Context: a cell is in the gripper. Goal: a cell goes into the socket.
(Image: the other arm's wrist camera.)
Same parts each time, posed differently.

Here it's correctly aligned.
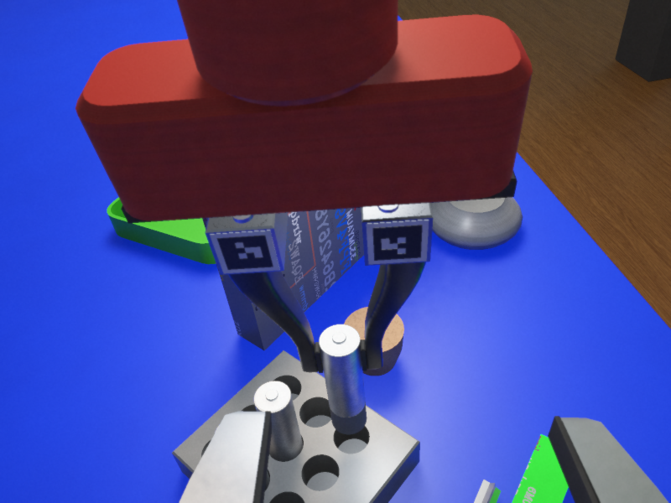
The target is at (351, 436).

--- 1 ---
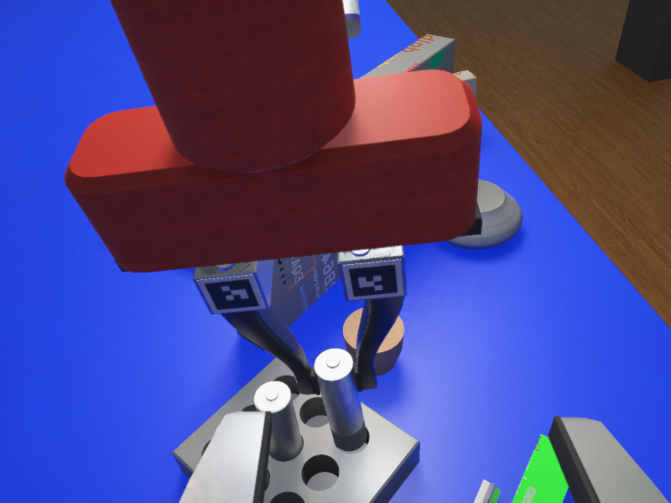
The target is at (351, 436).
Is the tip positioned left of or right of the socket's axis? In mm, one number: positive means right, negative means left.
-1
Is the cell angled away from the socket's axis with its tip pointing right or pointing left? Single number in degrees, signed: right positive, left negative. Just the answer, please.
3

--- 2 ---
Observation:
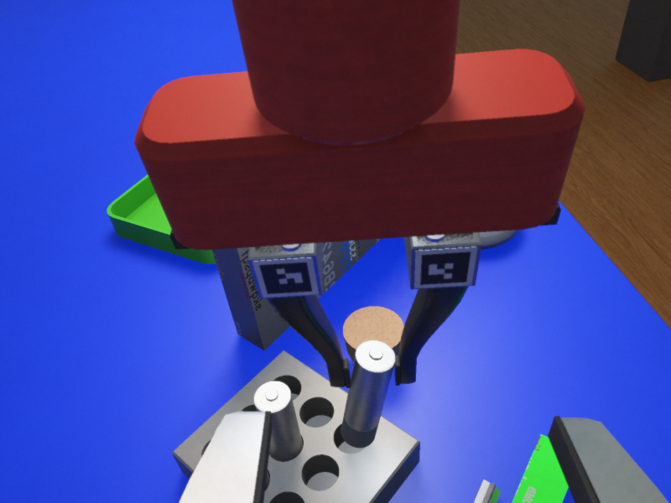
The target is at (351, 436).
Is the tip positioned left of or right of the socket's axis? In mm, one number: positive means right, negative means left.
3
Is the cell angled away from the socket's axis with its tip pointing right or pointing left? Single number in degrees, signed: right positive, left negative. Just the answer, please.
-10
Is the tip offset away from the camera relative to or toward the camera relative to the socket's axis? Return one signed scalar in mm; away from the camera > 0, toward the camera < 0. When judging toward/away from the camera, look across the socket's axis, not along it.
-2

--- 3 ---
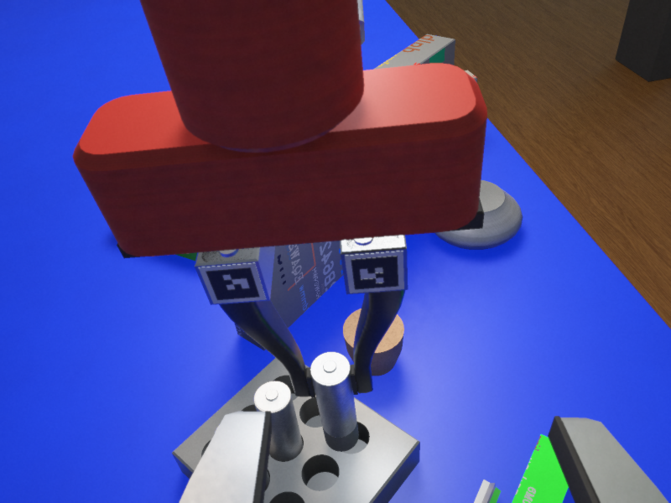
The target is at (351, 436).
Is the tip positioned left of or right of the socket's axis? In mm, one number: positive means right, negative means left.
-4
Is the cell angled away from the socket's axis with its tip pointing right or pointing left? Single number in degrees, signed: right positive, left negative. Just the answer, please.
1

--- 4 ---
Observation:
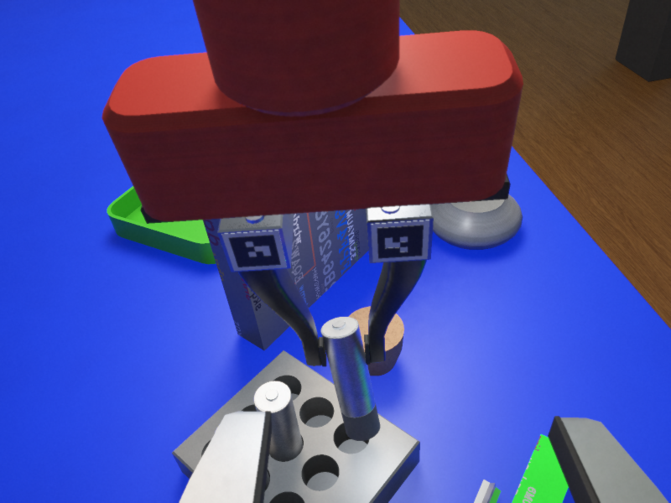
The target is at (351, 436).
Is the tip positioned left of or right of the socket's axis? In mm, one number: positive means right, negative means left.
5
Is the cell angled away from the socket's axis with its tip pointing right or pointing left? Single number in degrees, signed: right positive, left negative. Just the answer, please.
6
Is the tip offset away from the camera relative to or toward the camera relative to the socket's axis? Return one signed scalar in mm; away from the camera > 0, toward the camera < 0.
-2

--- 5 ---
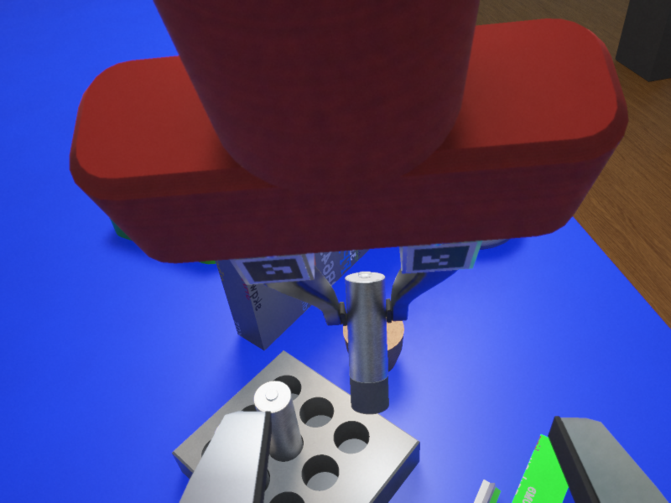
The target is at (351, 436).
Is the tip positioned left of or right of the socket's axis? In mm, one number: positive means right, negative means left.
9
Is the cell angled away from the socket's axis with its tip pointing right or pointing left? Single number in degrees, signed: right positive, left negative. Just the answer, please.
-3
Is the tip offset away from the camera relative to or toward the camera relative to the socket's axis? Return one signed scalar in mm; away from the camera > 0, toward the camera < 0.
-7

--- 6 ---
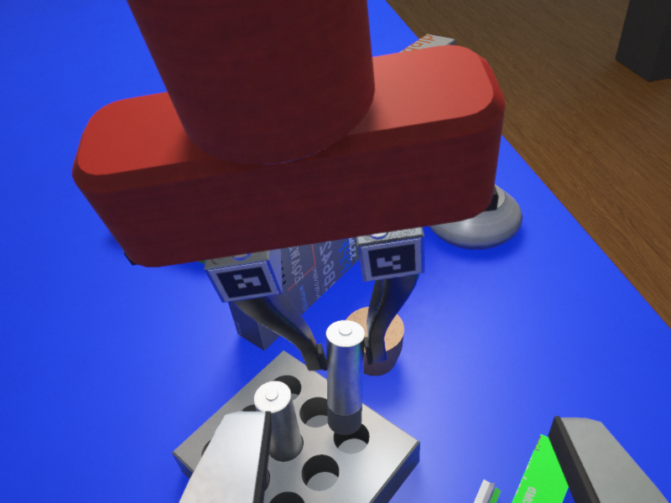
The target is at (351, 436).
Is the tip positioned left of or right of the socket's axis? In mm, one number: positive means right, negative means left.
-2
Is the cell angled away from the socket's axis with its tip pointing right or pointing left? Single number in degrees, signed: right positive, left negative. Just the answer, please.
-5
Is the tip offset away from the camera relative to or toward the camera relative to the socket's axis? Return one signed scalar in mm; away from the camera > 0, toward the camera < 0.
4

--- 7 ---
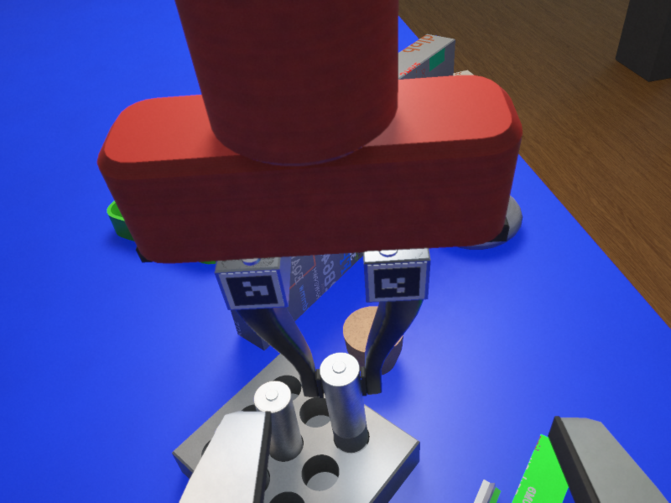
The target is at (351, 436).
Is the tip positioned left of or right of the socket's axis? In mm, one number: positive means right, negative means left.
0
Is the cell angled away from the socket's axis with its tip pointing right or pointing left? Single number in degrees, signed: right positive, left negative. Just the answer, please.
1
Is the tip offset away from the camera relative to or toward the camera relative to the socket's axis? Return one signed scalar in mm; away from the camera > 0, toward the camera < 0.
0
